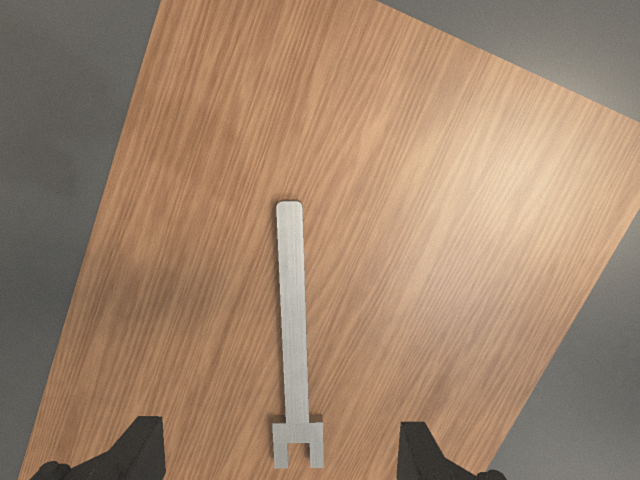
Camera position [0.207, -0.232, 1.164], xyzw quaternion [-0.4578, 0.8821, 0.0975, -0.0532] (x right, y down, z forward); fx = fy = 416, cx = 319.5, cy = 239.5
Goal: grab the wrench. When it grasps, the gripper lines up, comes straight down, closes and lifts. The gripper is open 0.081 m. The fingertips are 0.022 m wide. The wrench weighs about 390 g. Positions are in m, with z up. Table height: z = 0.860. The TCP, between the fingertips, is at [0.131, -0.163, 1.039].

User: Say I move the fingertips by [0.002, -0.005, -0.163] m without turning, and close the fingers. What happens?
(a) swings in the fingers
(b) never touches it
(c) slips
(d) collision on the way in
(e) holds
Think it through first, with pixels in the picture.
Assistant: Open fingertips: [248, 281] and [359, 284]
Their height above the table: 0.016 m
Way in: clear.
Between the pads: nothing. They close 0.005 m short of it.
Answer: b

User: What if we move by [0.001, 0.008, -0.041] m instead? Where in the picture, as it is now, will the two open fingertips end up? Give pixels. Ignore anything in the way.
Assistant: [182, 387] and [365, 391]

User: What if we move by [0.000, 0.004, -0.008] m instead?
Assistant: [164, 434] and [386, 439]

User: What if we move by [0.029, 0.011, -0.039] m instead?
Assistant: [134, 345] and [324, 349]

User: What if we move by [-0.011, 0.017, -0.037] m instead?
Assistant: [181, 424] and [364, 427]
